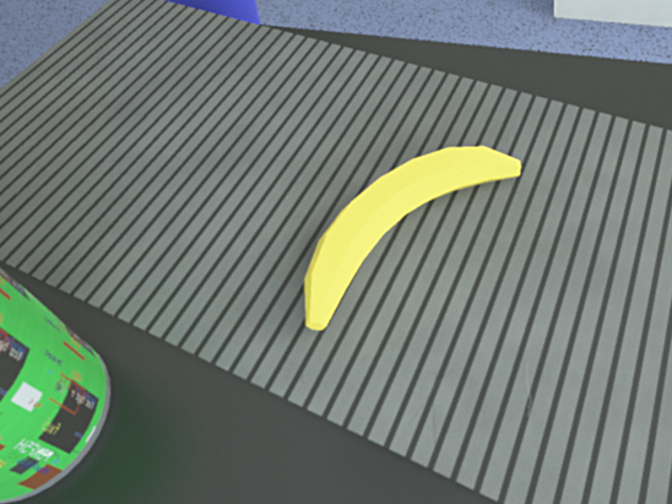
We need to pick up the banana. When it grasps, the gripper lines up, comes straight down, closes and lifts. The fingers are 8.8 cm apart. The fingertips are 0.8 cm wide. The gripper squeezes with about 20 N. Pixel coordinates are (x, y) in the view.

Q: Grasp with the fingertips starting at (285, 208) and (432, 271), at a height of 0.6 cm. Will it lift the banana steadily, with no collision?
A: Yes
